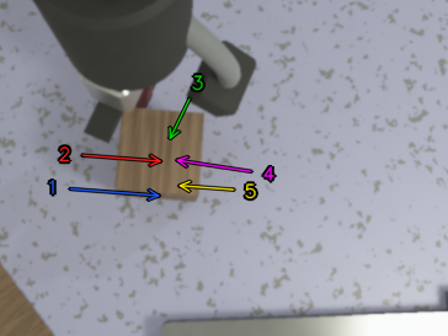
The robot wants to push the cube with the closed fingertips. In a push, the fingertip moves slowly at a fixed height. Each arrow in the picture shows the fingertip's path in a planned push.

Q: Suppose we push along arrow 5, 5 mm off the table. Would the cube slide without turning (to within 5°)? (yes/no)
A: no
